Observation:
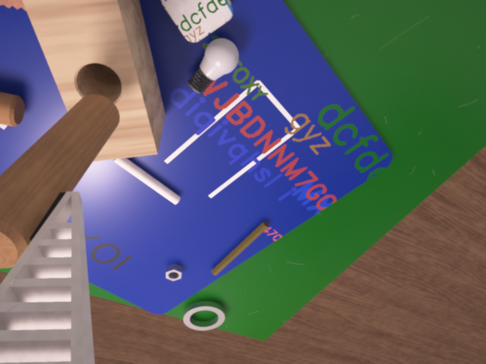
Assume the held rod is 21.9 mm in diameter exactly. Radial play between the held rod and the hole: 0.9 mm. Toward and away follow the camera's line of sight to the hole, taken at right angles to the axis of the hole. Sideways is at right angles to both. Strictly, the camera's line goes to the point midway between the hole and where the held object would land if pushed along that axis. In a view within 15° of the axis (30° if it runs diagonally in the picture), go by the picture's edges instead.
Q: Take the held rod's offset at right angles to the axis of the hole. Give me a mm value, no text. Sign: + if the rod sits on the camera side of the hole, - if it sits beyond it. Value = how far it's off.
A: -6.0
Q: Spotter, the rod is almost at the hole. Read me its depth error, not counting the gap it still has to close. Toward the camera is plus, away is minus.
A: -6.0 mm
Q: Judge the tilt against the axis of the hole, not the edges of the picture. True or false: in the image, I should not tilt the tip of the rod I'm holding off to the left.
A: False
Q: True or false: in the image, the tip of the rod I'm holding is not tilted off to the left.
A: True
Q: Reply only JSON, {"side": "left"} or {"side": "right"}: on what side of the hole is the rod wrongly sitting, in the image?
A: {"side": "right"}
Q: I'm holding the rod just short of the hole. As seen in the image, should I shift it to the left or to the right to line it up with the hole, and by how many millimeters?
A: To the left, 7.4 mm
